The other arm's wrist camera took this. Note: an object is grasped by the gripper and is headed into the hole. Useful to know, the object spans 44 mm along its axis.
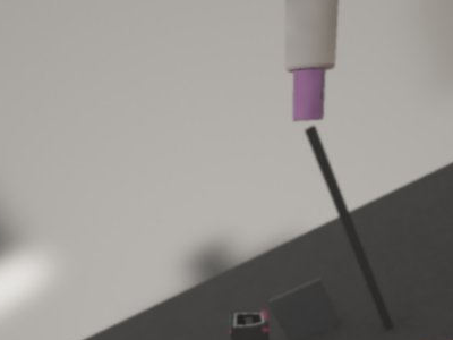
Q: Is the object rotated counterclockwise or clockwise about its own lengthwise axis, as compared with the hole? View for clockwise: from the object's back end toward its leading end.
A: clockwise
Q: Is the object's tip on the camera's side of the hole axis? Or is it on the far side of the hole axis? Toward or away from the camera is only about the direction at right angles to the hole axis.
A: far side
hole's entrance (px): [248, 319]
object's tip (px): [308, 120]
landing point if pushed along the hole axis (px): [307, 300]
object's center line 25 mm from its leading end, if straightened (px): [309, 9]
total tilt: 3°
